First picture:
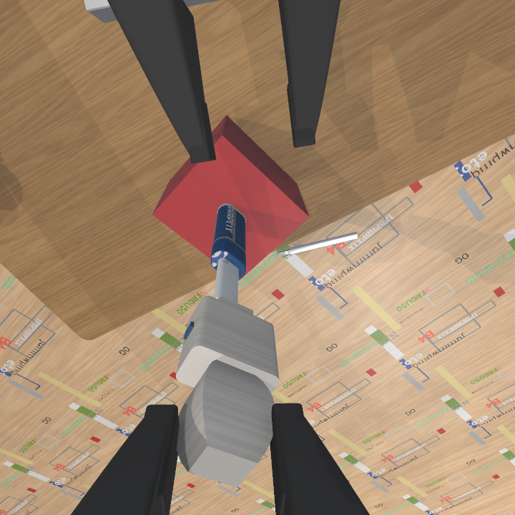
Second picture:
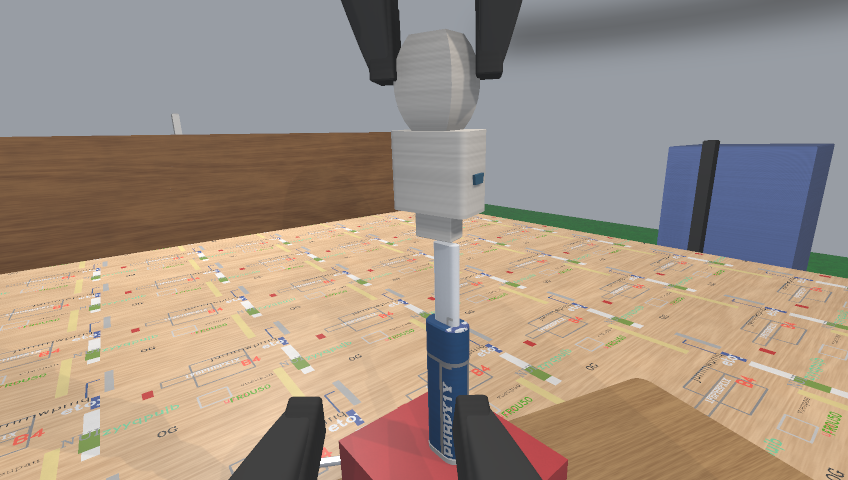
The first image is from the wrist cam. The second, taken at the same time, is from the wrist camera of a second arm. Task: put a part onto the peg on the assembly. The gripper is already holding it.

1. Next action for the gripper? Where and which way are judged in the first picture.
Tilt the part's back end 4° away from the camera, pivoting on its leading end. Twist it 14° clockwise, as seen from its back end. Move the part 3 mm left. Then slide it straight on.

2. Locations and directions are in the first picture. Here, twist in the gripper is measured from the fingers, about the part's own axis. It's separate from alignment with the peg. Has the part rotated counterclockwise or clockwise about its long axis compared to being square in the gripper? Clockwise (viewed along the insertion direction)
Clockwise
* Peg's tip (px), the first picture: (225, 306)
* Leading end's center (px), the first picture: (232, 310)
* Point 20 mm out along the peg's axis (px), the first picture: (223, 336)
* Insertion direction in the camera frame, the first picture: [-0.03, -0.51, 0.86]
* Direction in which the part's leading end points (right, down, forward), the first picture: [-0.03, -0.45, 0.89]
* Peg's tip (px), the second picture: (446, 243)
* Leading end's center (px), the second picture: (439, 236)
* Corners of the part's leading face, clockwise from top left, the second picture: (415, 236), (428, 230), (462, 237), (451, 243)
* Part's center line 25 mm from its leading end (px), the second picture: (438, 174)
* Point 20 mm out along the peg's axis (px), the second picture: (445, 194)
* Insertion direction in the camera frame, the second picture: [0.03, 0.97, 0.25]
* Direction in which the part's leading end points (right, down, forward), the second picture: [0.02, 0.95, 0.31]
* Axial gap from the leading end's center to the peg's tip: 3 mm
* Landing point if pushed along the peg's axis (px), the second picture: (439, 243)
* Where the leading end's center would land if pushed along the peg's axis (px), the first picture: (232, 306)

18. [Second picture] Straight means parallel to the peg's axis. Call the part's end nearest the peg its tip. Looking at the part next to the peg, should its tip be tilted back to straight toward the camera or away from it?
Its tip should be tilted back toward the camera.

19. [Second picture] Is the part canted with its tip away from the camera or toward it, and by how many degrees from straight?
Tip away from the camera, 4°
